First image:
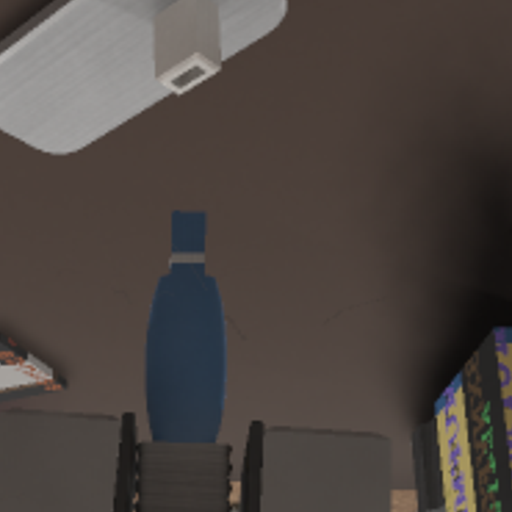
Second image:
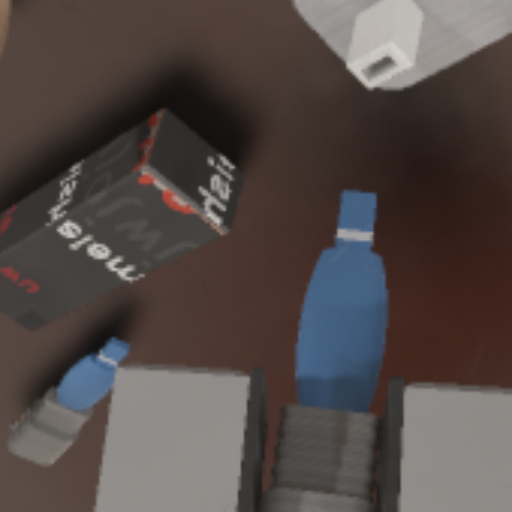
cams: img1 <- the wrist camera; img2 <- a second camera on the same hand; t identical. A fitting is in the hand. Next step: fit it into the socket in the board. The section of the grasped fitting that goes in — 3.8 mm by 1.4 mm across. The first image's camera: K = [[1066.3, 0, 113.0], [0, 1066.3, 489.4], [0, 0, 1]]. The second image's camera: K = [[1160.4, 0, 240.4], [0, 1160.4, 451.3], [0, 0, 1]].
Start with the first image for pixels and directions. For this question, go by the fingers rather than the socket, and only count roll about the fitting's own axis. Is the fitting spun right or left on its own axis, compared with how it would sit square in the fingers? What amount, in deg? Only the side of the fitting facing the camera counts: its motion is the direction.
Unclear from this view: probably between 24.0° left and 5.0° right. I'd look again from closer, or from another side.

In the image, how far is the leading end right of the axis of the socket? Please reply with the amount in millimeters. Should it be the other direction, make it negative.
-0.6

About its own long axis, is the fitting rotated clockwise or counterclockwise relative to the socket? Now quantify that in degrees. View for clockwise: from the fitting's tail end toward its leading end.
Hard to tell from this view: somewhere between 51.0° clockwise and 23.0° clockwise. I'd look again from closer, or from another side.

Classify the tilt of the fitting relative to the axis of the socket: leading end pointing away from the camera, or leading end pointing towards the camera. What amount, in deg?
Away, 1.6°

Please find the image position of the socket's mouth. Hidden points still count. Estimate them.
(188, 77)

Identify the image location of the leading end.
(188, 214)

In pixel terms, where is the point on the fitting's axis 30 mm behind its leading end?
(183, 464)

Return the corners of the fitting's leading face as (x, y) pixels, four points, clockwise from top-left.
(172, 210), (205, 211), (205, 218), (172, 217)

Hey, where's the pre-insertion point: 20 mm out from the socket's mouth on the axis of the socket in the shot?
(194, 227)

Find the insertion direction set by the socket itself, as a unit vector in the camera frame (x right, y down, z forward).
[-0.02, -0.96, 0.28]

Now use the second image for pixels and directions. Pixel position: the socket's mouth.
(379, 68)

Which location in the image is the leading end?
(359, 196)

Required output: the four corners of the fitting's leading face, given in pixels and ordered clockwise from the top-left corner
(343, 190), (377, 193), (376, 201), (342, 198)

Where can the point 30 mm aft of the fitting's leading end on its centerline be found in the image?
(329, 434)

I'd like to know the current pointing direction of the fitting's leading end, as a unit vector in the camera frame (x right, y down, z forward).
[0.15, -0.88, 0.45]

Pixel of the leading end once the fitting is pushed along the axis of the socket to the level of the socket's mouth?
(383, 74)

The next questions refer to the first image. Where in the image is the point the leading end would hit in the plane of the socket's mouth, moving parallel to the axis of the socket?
(183, 72)
